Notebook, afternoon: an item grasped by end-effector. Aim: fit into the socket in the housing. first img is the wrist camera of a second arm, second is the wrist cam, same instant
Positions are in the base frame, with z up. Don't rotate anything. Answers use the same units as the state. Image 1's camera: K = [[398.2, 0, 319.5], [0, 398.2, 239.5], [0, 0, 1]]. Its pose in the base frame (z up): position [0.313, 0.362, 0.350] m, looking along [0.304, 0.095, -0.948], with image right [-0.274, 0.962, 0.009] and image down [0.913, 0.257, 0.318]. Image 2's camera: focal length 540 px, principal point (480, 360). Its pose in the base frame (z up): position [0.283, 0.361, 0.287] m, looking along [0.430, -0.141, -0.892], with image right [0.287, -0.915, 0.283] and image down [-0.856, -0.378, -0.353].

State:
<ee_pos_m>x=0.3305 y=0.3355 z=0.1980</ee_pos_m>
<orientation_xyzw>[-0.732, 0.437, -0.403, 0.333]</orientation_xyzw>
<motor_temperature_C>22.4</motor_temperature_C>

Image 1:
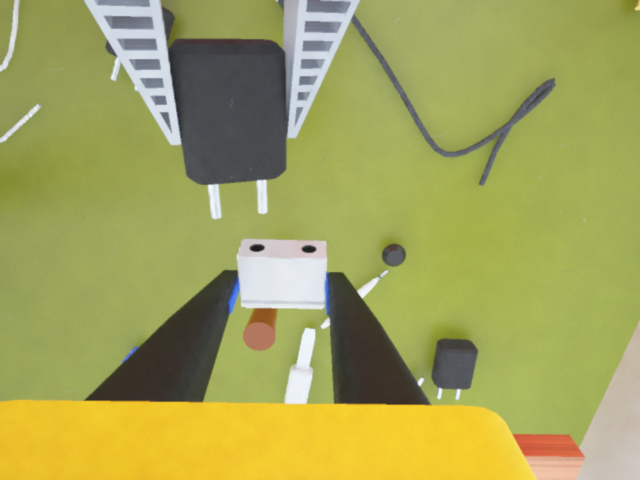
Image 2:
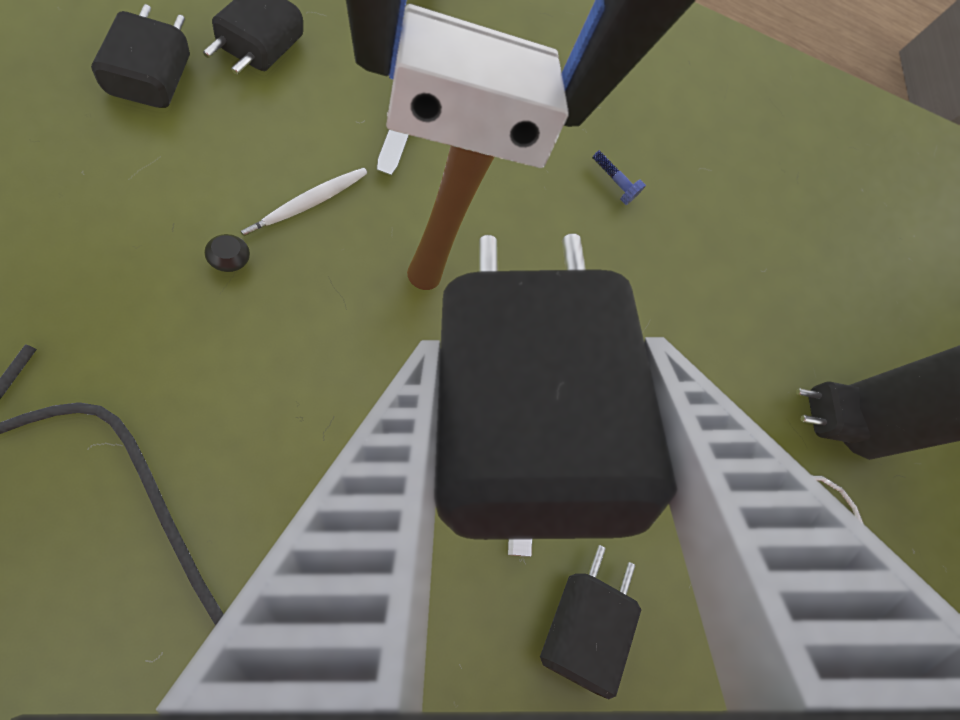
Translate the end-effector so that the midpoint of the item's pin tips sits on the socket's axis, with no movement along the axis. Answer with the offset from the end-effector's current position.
x=0.0003 y=0.0204 z=0.0234
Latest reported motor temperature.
22.4 C
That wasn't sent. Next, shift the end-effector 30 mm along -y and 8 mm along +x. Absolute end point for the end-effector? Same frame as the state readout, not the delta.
x=0.3385 y=0.3055 z=0.1980
